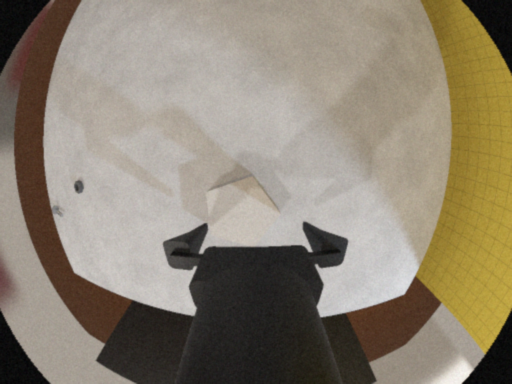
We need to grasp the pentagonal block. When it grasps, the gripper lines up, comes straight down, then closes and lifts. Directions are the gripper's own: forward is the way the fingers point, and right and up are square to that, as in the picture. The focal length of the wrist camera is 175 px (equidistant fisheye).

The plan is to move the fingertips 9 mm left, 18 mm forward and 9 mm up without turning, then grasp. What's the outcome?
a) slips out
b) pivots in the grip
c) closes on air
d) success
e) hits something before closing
d

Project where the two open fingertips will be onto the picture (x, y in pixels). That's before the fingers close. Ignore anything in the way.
(203, 213) and (291, 211)

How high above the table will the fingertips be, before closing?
6 mm
